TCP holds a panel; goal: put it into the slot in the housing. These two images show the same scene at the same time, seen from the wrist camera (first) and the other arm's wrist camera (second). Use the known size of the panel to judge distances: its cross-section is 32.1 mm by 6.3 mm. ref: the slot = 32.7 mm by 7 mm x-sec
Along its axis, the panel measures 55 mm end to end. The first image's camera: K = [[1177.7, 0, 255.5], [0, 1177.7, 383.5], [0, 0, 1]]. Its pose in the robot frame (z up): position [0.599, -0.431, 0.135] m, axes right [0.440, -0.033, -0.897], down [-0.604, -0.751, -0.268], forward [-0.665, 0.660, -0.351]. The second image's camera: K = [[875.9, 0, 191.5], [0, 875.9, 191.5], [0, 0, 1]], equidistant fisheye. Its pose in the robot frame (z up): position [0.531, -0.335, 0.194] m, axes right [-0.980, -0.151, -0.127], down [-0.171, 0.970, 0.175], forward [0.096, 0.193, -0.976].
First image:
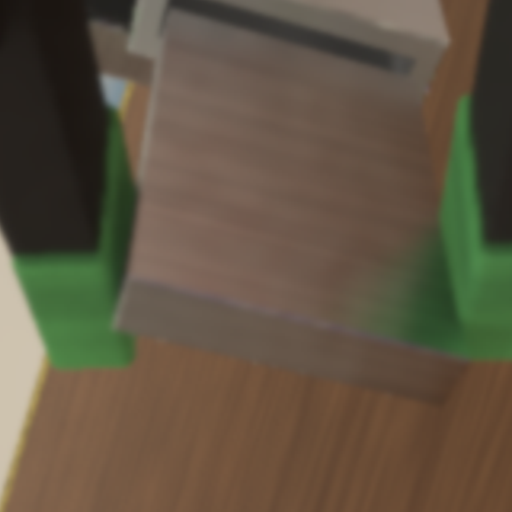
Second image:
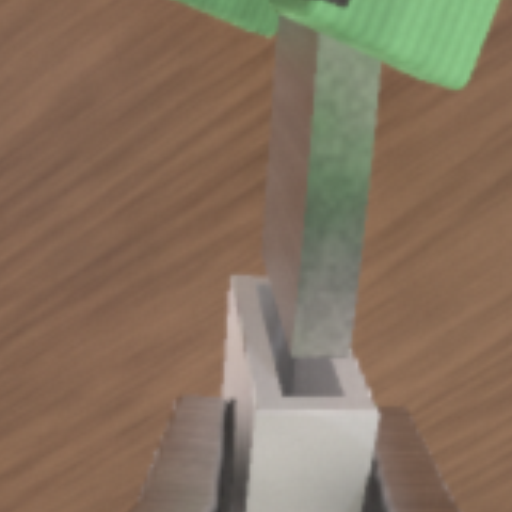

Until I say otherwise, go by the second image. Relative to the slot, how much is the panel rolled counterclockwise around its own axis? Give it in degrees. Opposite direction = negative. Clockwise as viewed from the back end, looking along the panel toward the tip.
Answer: 0
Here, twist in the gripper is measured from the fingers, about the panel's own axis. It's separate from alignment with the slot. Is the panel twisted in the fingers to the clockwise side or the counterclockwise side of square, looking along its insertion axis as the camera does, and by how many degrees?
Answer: the clockwise side, 19 degrees
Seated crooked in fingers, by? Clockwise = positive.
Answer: +19°
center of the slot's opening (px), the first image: (287, 48)
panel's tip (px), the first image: (287, 66)
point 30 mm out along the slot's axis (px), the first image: (290, 172)
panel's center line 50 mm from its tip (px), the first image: (292, 312)
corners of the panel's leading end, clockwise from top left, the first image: (169, 7), (416, 78), (397, 121), (157, 53)
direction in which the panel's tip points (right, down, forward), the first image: [0.01, -0.66, 0.75]
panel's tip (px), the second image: (299, 299)
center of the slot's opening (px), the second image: (294, 332)
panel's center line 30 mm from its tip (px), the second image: (320, 55)
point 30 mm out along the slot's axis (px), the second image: (315, 94)
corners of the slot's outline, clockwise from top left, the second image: (254, 283), (302, 284), (345, 396), (282, 396)
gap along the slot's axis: 4.5 mm
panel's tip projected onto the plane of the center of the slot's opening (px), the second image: (296, 332)
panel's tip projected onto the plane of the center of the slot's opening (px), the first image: (287, 49)
